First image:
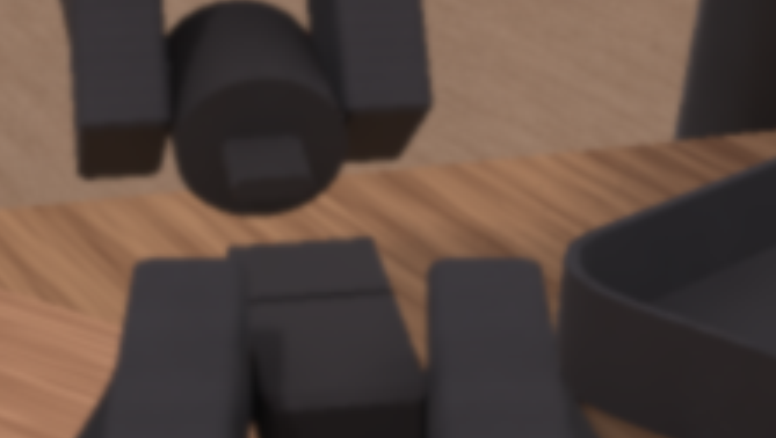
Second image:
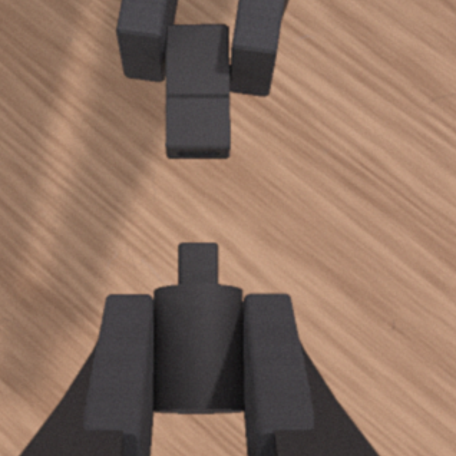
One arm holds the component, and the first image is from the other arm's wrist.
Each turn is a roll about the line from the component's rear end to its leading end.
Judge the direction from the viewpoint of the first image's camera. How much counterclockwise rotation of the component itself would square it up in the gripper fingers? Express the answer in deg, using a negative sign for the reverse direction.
0

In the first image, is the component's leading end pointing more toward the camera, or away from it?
Toward
